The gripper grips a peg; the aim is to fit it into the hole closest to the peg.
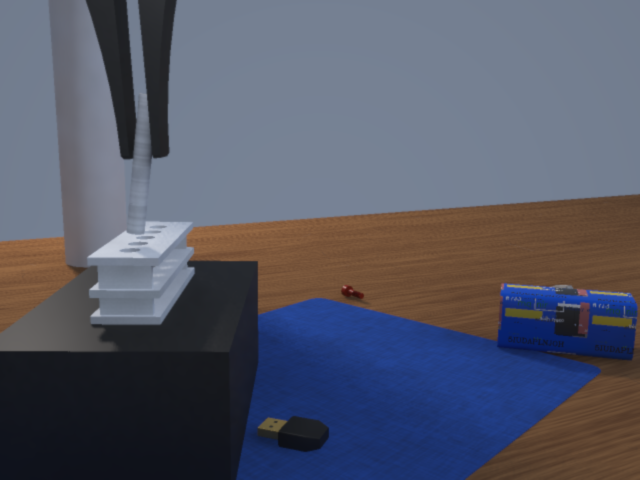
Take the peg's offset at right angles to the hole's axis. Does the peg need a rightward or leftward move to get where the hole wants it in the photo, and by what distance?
Rightward, 1.0 mm
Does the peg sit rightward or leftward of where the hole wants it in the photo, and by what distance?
Leftward, 1.0 mm
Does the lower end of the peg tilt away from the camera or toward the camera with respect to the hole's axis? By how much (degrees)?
3° away
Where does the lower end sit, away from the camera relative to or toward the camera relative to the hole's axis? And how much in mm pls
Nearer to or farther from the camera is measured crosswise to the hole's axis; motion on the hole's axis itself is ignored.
Hard to tell from this view: somewhere between 10.0 mm toward and 1.0 mm away. I'd look again from closer, or from another side.
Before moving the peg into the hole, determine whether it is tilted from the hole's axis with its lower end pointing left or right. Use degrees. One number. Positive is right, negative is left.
-7
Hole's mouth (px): [138, 243]
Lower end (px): [135, 232]
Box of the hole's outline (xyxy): [128, 241, 148, 245]
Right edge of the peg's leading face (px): [144, 233]
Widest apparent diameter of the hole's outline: 20 px
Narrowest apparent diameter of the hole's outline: 4 px
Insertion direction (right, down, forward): [-0.01, 0.98, 0.19]
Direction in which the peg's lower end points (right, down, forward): [-0.15, 0.97, 0.21]
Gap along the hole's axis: 5.7 mm
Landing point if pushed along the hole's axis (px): [135, 244]
